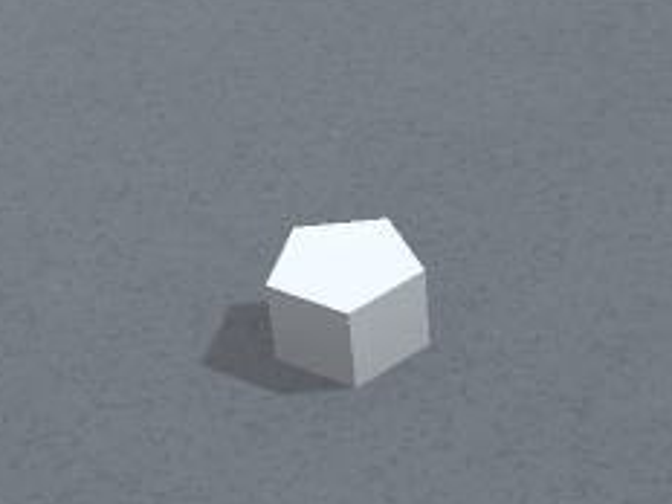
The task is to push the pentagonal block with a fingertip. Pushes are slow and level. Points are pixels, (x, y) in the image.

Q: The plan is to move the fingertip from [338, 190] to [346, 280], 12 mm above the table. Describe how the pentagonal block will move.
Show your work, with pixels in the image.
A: In the image, it goes mostly down.
The center of mass is at [347, 299].
The push's line passes through the center of mass.
Pushing down, through the center of mass, slides it with almost no turn.
Answer: It slides along with almost no turn.
